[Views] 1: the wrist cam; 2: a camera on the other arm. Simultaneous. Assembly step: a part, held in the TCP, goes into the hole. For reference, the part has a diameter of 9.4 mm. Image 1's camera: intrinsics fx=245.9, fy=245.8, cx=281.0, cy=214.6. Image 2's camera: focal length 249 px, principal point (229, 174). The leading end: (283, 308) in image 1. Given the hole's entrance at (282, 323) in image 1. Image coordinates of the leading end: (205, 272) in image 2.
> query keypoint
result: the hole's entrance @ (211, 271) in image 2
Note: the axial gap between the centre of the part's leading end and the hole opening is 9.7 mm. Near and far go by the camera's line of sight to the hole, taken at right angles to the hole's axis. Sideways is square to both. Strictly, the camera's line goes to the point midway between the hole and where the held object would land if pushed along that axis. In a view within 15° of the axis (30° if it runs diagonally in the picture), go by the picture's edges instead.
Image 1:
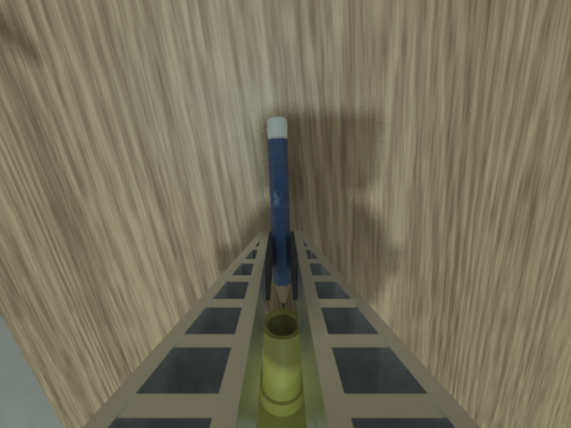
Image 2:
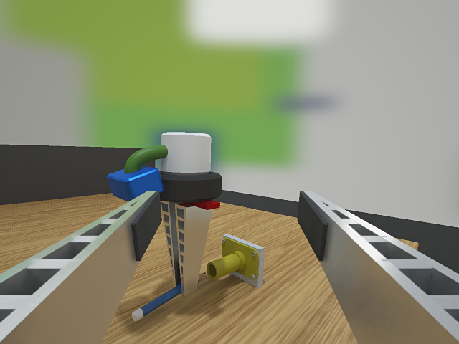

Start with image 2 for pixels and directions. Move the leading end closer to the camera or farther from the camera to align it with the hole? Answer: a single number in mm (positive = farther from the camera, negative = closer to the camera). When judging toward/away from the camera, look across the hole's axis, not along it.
-0.3
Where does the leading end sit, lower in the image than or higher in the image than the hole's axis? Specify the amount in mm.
higher, 0.7 mm
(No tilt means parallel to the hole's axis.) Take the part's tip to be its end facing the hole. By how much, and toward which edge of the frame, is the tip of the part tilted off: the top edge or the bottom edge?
9° toward the top edge
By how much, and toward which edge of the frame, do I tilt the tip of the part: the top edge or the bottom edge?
9° toward the bottom edge
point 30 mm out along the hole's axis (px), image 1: (282, 273)
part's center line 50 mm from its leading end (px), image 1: (280, 213)
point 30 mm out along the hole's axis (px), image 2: (192, 278)
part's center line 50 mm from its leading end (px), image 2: (171, 293)
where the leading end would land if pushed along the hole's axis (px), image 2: (211, 270)
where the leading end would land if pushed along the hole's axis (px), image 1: (283, 323)
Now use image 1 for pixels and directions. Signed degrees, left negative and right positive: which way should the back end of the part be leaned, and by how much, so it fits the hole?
+2°
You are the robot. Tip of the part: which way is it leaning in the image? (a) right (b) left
a
